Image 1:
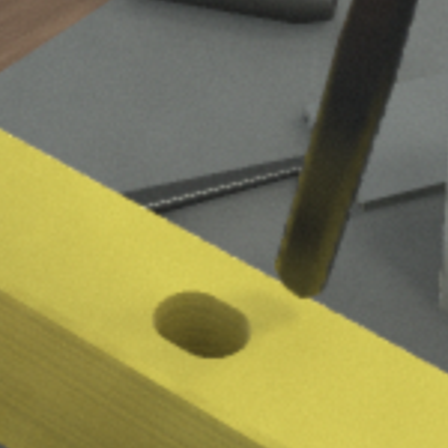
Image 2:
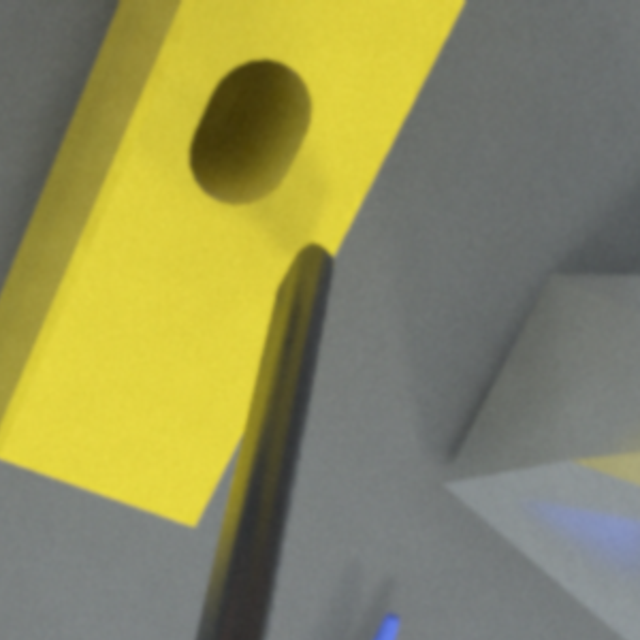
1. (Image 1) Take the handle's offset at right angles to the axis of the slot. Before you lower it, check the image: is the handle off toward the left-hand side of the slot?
No
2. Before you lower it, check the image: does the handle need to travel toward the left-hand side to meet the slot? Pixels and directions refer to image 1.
Yes
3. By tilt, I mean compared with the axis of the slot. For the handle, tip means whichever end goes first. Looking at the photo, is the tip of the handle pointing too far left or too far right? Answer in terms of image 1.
It's pointing too far left.
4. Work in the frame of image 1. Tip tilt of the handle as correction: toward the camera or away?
As correction, the tip should be tilted 20° toward the camera.
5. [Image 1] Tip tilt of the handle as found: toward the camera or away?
As found, the tip is tilted 20° away from the camera.
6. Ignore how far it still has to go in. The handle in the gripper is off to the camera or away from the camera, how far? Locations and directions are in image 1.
Away from the camera, 3 mm.
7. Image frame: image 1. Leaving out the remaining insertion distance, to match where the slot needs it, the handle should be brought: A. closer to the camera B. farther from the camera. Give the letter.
A
